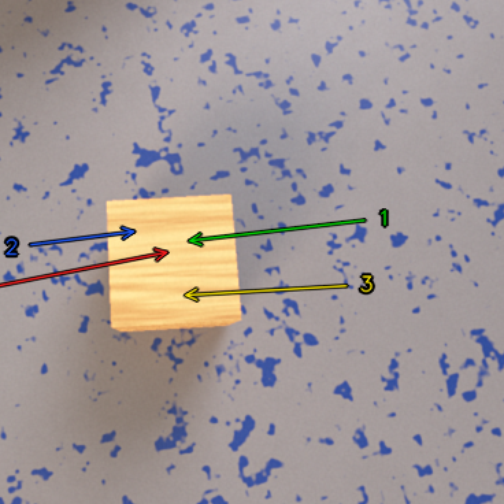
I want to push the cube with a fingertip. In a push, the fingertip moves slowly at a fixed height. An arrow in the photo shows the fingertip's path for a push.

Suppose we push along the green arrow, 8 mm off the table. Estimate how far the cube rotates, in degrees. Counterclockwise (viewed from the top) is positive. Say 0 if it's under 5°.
24
